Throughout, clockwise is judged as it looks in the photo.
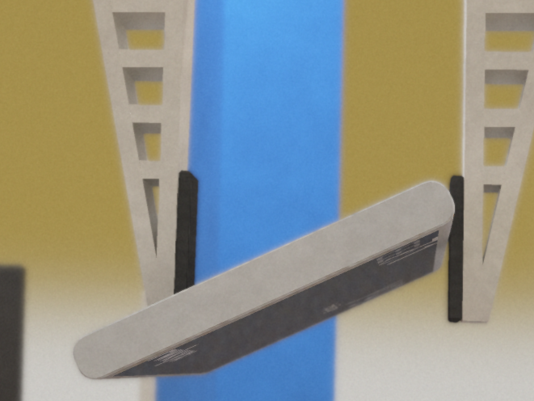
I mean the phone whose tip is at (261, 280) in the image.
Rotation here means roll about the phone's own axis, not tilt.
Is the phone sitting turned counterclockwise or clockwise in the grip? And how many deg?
26° counterclockwise
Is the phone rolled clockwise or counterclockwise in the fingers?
counterclockwise
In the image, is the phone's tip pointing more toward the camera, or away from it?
toward
